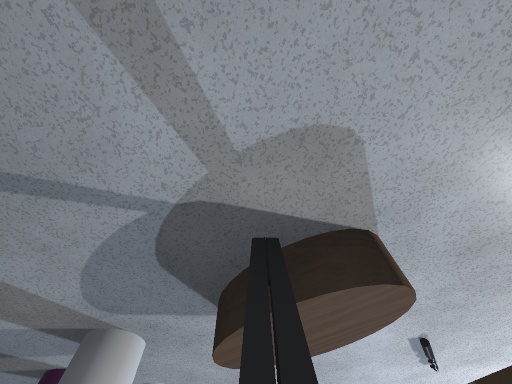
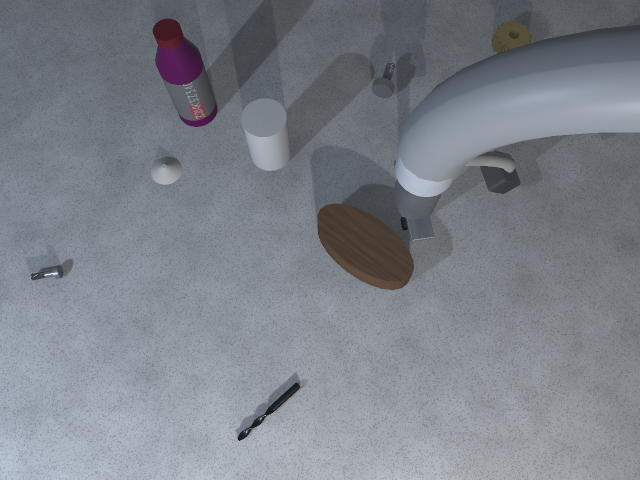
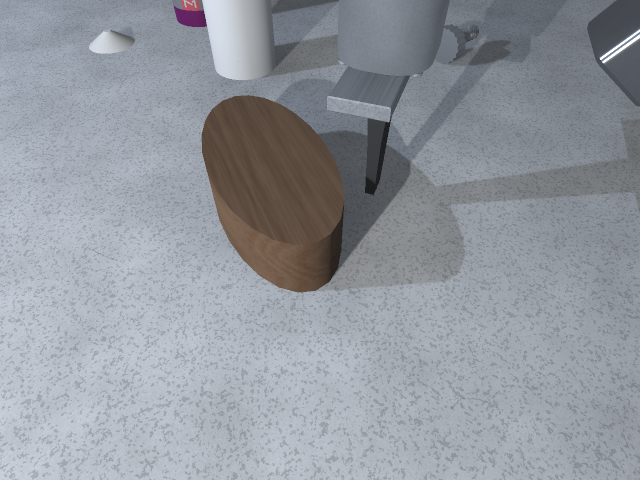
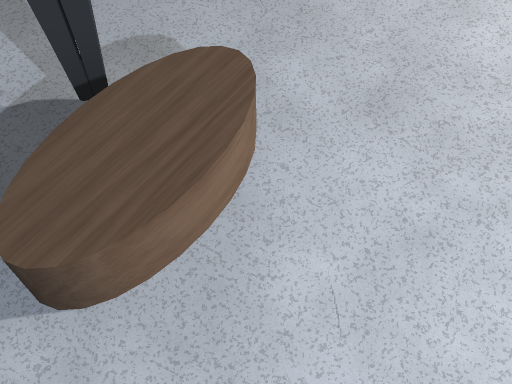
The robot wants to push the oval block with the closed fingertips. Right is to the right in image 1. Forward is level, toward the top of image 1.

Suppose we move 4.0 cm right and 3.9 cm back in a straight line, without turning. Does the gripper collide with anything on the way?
Yes
